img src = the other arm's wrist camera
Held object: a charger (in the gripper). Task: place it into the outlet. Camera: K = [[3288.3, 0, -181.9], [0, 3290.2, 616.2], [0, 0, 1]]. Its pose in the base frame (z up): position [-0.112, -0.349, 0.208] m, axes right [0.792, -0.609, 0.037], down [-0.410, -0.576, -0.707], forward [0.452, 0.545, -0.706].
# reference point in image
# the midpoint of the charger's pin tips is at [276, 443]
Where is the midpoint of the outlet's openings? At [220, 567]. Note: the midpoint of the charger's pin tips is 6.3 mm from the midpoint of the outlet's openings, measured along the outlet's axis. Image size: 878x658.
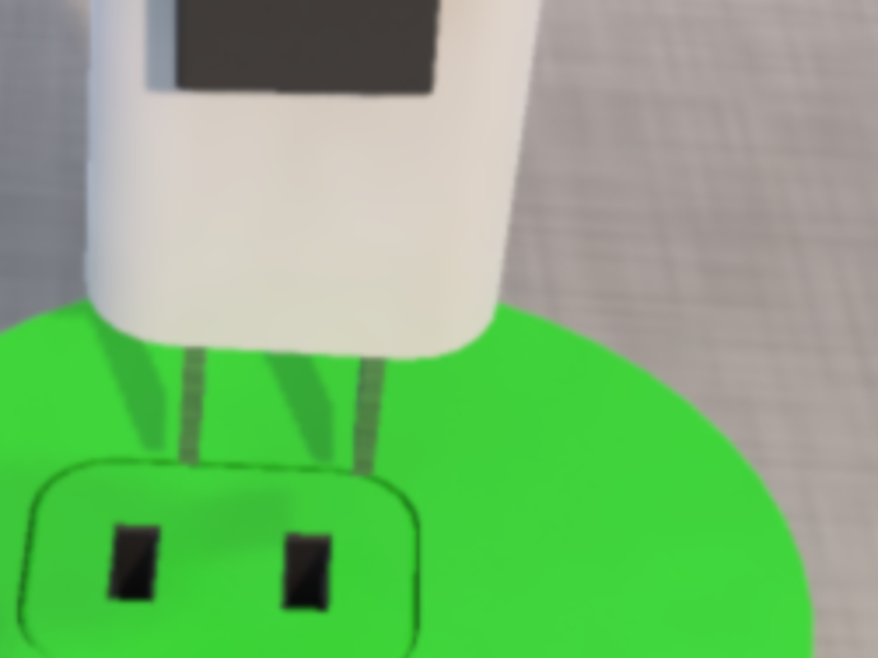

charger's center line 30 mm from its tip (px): [302, 129]
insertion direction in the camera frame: [0.06, 0.72, 0.70]
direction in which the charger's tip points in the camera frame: [0.05, 0.66, 0.75]
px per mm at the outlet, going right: 13.6
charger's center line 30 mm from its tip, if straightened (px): [293, 109]
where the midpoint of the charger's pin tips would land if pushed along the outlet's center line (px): [273, 505]
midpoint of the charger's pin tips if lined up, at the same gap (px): [222, 504]

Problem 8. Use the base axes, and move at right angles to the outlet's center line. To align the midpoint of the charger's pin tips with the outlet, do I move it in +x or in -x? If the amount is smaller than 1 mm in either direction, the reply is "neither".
-x

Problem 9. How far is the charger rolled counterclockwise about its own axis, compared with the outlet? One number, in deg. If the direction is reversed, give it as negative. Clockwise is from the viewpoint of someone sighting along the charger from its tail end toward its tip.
0

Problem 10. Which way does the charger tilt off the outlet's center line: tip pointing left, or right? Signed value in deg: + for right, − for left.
-1

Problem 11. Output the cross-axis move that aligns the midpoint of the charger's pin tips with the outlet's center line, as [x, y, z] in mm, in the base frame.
[-7.5, -2.3, -0.3]

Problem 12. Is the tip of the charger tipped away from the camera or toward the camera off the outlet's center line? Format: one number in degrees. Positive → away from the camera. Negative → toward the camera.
+4

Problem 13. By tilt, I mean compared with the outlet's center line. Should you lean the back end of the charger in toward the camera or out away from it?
away

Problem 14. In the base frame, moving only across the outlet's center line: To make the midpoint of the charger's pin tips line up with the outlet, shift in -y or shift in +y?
-y

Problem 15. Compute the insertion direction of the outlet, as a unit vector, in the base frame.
[0.07, -0.07, -1.00]

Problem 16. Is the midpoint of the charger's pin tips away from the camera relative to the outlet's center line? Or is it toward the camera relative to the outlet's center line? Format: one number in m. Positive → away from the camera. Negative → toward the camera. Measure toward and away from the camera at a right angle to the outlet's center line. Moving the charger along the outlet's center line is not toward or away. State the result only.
+0.007

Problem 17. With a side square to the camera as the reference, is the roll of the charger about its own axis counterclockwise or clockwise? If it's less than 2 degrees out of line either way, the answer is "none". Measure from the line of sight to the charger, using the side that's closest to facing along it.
none

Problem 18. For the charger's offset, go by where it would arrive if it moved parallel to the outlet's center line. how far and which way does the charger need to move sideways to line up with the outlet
4 mm left

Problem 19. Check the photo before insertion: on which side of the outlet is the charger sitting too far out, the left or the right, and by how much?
The right, 4 mm
